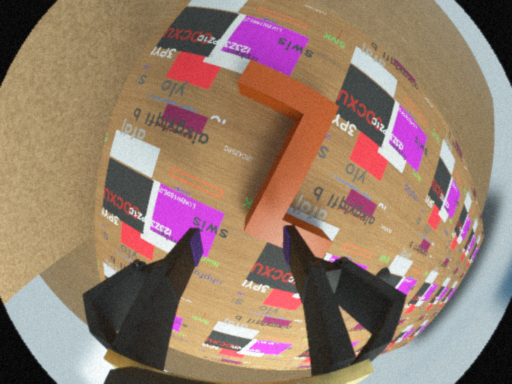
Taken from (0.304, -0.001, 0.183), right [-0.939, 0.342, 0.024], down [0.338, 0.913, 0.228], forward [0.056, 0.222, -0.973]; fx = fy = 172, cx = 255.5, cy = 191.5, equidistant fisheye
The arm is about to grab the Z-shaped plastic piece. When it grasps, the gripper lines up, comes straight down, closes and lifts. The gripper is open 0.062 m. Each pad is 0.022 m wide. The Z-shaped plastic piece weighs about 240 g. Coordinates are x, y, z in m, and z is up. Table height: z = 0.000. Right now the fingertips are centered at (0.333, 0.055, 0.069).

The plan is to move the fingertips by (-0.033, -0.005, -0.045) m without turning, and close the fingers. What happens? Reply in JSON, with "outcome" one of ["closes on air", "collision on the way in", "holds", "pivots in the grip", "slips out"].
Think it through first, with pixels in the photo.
Open fingertips: (241, 203) and (304, 200)
Their height above the table: 0.024 m
Way in: clear.
The fingers overlap it by 0.010 m from their tips.
Width at the pads: 0.041 m
Once gripped, the pads press on it head-on.
Weight: about 240 g
Center of mass: (289, 166), 0.039 m horizontally from the middle of where it's gripped
The pads can hold that.
Answer: {"outcome": "holds"}
